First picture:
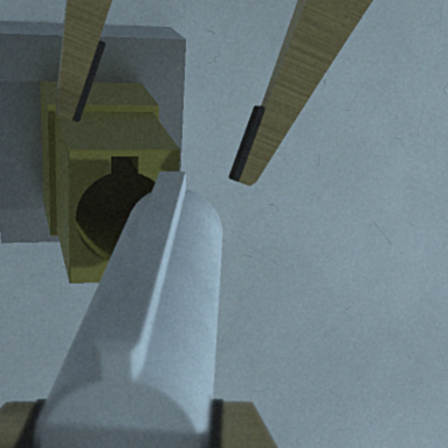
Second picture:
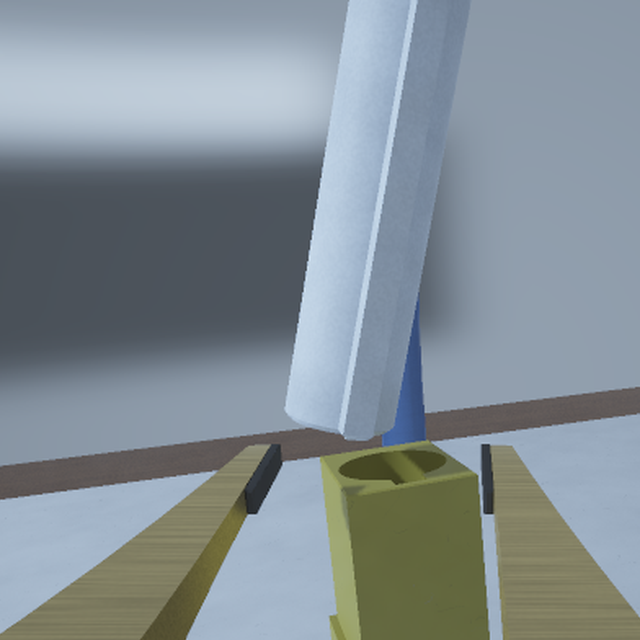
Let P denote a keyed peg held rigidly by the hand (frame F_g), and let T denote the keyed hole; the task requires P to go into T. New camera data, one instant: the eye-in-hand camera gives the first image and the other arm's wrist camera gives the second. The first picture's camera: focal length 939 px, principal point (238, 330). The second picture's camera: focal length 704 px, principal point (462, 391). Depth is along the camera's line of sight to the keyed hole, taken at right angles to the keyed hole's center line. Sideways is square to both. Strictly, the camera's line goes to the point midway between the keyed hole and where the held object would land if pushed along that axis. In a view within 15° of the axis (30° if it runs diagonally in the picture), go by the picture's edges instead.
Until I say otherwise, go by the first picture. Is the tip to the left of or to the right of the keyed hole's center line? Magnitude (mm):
Right, 10 mm

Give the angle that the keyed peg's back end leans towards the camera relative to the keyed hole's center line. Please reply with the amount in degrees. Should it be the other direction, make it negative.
10

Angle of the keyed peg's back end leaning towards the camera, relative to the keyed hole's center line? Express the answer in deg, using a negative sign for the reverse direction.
10

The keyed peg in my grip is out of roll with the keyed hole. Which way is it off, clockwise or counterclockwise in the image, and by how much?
Counterclockwise, by 3°.

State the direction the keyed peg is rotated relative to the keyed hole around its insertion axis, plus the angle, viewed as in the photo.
counterclockwise, 3°

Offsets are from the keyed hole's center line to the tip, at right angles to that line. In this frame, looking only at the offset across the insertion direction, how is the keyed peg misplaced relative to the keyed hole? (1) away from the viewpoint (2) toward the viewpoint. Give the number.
1

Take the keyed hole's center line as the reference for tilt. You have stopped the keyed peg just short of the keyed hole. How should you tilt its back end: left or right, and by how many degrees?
Right, 11°
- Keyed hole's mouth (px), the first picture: (124, 218)
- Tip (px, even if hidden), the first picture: (174, 233)
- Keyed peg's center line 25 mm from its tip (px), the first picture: (167, 261)
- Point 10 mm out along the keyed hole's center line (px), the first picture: (129, 230)
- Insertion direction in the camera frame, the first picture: [-0.25, -0.43, 0.87]
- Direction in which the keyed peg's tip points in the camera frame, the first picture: [0.00, -0.36, 0.93]
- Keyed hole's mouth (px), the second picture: (392, 464)
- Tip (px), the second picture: (339, 421)
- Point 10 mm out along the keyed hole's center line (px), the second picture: (389, 422)
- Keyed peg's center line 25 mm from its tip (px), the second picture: (357, 314)
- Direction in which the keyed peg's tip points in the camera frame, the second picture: [-0.19, 0.97, 0.15]
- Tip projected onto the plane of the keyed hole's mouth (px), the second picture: (344, 471)
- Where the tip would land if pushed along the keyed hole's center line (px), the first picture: (166, 218)
